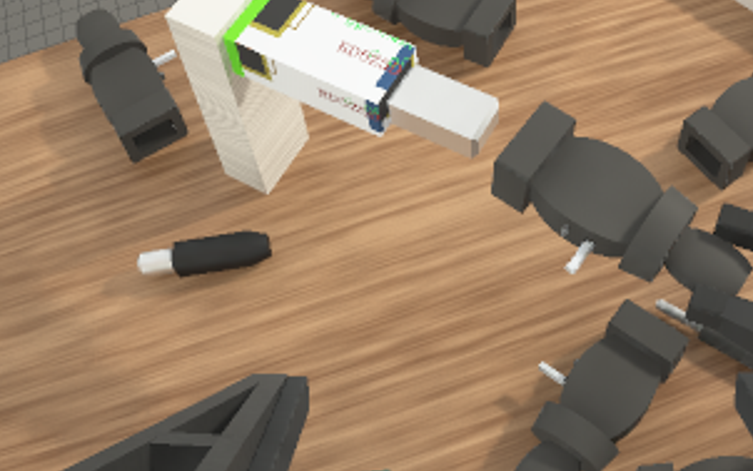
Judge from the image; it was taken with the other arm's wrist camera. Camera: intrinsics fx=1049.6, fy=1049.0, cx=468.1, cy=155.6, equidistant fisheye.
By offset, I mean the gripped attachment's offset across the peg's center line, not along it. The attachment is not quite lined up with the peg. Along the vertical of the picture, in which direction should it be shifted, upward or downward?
Upward

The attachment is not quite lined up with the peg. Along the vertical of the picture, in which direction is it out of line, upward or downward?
Downward

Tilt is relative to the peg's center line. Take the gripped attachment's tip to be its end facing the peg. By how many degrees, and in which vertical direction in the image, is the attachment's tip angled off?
8° up

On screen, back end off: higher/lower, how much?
Lower, 8°

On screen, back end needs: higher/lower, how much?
Higher, 8°
